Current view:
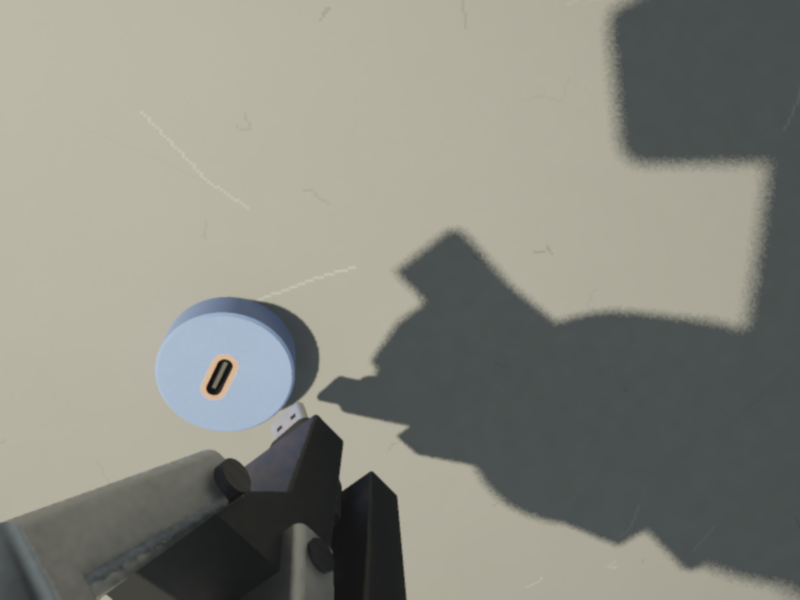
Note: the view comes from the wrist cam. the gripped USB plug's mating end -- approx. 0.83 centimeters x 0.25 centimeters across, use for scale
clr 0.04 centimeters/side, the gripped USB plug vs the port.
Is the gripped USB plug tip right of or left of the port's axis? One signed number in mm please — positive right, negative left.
14.7
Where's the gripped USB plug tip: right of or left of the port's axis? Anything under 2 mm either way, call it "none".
right
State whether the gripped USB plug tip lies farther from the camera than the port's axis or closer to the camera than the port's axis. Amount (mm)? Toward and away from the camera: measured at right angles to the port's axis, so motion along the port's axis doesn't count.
3.9 mm farther
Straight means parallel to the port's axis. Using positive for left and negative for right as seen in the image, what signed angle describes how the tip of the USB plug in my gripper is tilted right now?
13°
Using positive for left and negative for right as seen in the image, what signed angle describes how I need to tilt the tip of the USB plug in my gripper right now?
-13°
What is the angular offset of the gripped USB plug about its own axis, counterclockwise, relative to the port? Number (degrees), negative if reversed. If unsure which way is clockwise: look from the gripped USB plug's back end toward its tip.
-23
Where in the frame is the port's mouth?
[219, 377]
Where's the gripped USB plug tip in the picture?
[287, 415]
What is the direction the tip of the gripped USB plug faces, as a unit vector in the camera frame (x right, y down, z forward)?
[-0.32, -0.47, 0.82]
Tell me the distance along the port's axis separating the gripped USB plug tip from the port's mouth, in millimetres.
4.9
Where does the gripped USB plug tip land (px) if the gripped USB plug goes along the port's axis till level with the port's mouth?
[288, 402]
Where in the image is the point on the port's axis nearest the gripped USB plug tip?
[216, 389]
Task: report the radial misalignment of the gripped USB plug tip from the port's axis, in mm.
15.3
